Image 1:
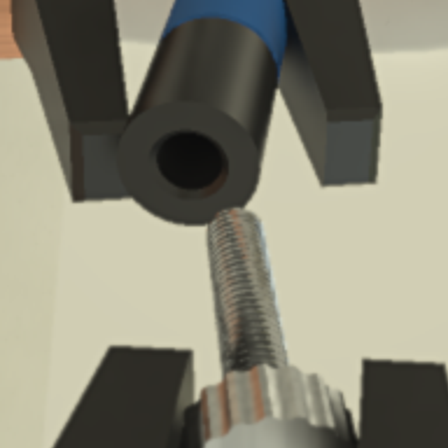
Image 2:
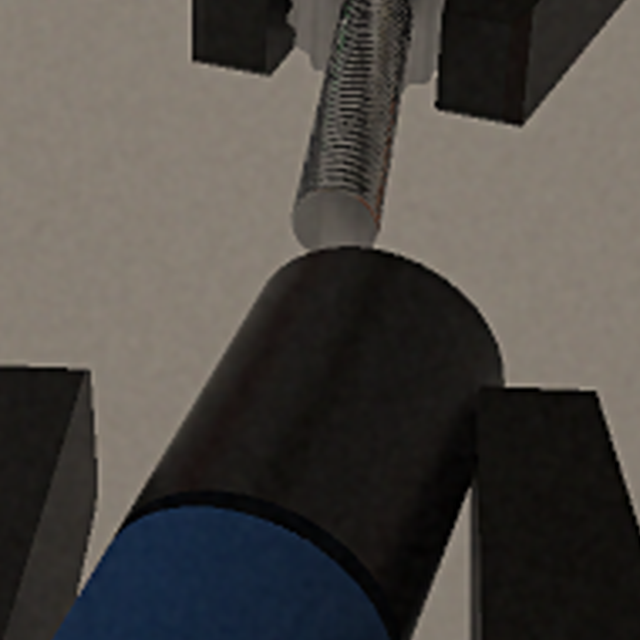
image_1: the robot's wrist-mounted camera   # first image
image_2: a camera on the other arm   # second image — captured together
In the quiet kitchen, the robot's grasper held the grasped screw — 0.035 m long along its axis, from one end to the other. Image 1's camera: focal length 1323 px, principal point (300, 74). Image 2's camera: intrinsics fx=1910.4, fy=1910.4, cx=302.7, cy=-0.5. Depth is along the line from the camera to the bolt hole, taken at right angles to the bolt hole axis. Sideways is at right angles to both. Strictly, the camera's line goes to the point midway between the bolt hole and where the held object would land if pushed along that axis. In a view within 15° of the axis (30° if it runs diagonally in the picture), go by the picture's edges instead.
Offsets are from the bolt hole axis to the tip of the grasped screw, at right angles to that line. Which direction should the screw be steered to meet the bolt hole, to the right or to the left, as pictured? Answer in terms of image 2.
It should be steered to the right.
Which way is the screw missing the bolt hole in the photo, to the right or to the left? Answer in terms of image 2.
It's missing it to the left.
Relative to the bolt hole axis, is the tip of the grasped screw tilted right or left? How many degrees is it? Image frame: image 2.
10.7 degrees right
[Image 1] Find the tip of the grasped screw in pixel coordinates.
(234, 231)
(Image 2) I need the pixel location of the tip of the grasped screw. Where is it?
(334, 226)
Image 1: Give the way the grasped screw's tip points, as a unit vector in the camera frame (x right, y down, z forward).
[-0.13, -0.45, 0.88]
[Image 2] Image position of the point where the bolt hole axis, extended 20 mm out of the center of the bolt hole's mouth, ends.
(460, 183)
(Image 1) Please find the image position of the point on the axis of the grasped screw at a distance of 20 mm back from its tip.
(253, 359)
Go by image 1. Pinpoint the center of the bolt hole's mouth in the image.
(188, 165)
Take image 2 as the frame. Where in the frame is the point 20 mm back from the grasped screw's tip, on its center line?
(364, 75)
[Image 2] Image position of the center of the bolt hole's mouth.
(375, 358)
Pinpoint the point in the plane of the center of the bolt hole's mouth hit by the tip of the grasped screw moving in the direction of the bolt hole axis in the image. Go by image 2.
(272, 335)
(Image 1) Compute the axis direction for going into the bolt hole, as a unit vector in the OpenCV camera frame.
[0.07, -0.45, 0.89]
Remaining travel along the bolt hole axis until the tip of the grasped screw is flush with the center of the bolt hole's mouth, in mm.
12.2 mm
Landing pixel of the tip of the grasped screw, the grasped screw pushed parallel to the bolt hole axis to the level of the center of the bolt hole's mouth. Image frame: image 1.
(247, 168)
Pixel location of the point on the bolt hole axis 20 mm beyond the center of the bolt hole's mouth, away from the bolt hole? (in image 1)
(157, 272)
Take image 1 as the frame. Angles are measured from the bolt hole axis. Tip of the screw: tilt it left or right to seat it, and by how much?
Right by 11.2°
